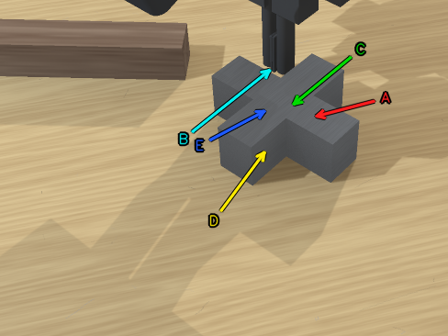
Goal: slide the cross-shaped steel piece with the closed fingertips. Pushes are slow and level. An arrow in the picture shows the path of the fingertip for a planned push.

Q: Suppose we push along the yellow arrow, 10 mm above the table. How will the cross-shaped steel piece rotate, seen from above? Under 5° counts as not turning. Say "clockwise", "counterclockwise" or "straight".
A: straight
